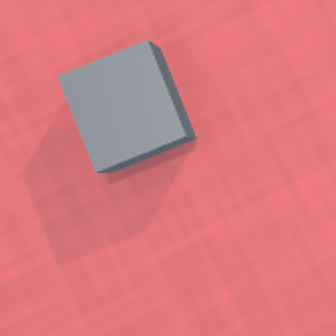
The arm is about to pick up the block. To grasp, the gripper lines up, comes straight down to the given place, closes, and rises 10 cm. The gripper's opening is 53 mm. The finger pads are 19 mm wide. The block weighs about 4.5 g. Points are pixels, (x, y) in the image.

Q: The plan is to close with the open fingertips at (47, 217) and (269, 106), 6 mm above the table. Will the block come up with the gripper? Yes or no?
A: Yes
